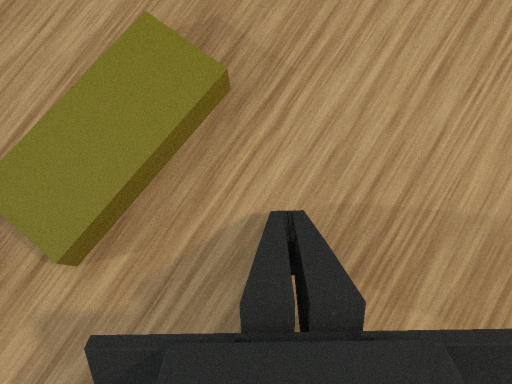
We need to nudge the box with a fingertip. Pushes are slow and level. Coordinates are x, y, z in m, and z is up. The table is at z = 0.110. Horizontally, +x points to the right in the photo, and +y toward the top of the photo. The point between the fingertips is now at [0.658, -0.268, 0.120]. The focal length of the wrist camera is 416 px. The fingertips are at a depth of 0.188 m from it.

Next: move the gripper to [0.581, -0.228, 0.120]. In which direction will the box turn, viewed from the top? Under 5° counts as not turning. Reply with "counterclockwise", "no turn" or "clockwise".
no turn

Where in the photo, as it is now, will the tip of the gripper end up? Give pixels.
[124, 144]
